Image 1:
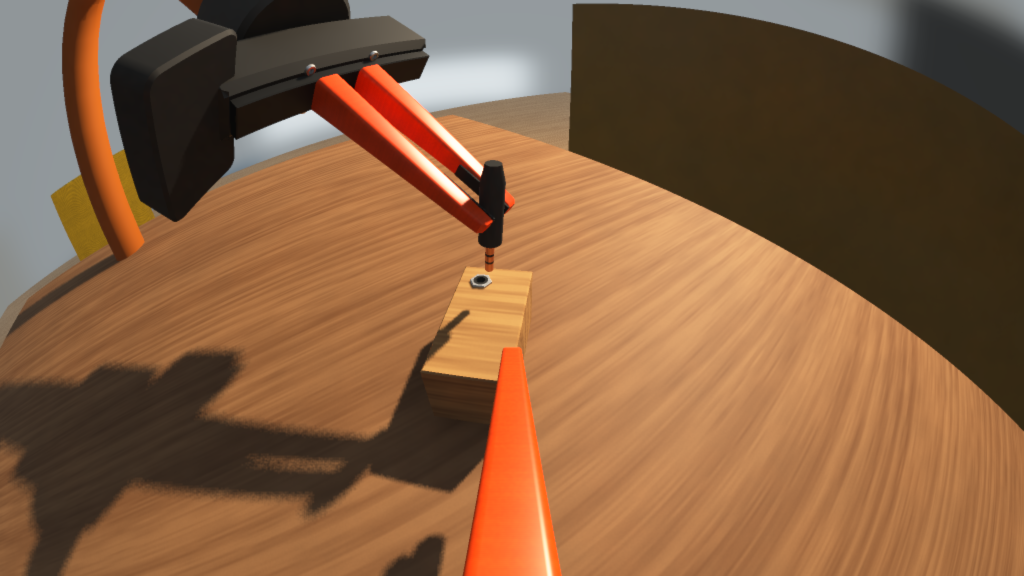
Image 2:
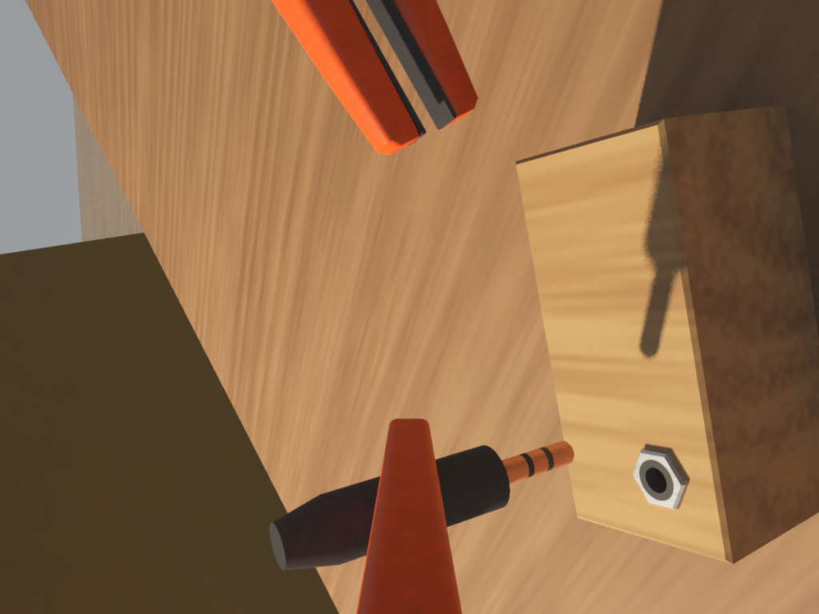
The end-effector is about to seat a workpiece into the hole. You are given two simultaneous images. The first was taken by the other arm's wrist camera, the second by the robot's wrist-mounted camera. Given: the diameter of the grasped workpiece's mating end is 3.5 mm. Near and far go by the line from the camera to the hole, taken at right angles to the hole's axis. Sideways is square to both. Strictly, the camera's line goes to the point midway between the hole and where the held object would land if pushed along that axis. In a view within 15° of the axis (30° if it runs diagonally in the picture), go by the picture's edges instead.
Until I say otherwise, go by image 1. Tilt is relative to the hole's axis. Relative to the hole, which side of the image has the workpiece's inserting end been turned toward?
Left

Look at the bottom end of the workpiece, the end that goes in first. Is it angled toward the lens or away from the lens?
away

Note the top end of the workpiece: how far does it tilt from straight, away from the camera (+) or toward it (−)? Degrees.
-3°

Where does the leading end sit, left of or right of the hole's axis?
right

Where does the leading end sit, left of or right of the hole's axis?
right

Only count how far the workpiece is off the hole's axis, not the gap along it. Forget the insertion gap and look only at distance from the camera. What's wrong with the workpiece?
Too close to the camera.

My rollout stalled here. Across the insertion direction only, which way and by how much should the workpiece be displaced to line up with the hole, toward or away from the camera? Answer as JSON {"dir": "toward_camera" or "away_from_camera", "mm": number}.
{"dir": "away_from_camera", "mm": 8.4}
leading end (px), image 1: [489, 270]
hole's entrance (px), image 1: [480, 279]
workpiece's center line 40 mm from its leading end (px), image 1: [492, 179]
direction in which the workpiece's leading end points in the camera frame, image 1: [-0.07, 0.75, 0.66]
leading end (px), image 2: [569, 451]
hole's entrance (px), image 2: [656, 480]
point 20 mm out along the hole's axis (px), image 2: [560, 525]
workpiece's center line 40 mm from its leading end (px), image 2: [322, 531]
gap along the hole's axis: 0.0110 m
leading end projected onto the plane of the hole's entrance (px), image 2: [619, 430]
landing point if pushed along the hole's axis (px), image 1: [490, 291]
